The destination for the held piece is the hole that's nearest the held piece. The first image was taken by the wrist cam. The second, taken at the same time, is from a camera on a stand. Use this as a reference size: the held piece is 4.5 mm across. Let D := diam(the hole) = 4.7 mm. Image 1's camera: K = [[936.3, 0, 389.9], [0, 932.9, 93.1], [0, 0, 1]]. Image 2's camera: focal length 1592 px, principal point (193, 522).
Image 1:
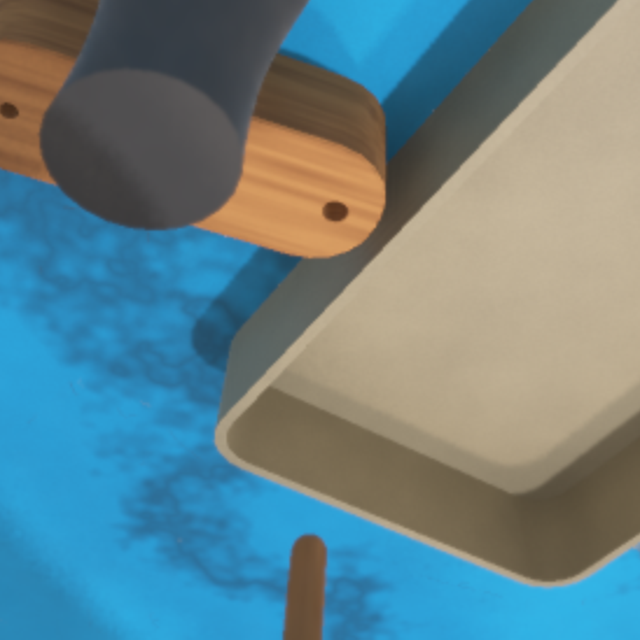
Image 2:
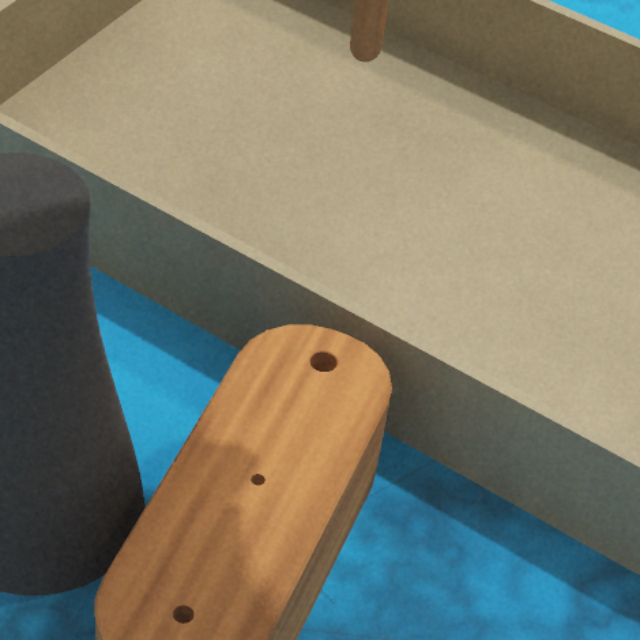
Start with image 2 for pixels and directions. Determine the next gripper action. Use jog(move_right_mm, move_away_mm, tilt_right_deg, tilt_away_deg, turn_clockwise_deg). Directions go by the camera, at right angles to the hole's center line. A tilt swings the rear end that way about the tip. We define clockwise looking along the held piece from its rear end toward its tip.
jog(0.0, 0.0, 0, 0, 0)
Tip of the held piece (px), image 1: (310, 536)
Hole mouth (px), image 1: (334, 212)
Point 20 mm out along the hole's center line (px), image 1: (328, 292)
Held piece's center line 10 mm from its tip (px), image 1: (303, 618)
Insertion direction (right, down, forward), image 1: [0.00, -0.55, 0.84]
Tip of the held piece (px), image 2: (364, 58)
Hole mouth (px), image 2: (323, 361)
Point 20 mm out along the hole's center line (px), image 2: (335, 275)
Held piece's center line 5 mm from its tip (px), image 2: (368, 28)
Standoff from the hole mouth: 62 mm
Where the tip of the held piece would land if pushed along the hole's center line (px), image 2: (323, 361)
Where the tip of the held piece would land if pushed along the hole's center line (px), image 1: (334, 212)
